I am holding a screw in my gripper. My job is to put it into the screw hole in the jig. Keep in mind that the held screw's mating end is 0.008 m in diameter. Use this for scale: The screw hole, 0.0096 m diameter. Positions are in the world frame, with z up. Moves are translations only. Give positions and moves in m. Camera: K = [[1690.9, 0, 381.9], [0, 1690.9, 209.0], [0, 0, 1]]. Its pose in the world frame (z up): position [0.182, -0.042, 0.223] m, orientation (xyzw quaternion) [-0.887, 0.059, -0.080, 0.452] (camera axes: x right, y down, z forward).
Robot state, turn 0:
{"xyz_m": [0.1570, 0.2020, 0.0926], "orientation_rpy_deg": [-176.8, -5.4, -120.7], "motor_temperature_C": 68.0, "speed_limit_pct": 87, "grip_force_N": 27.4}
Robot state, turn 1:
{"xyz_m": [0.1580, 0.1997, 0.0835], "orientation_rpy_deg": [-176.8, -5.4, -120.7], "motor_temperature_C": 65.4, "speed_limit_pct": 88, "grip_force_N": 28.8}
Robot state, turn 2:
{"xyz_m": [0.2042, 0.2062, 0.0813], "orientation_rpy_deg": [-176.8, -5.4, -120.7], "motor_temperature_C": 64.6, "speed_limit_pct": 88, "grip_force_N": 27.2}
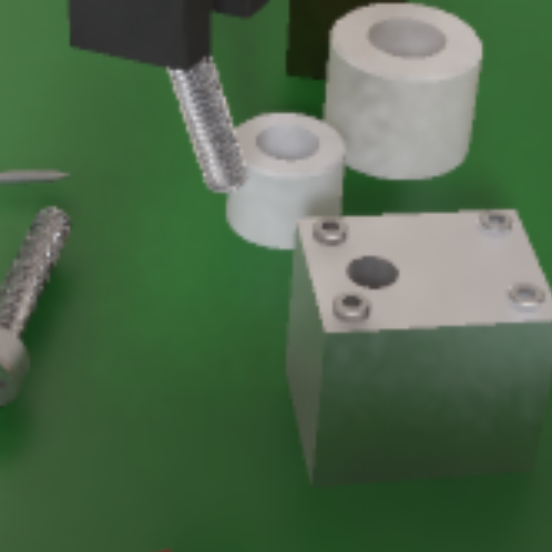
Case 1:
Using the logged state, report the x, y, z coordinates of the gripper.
[0.2042, 0.2062, 0.0813]
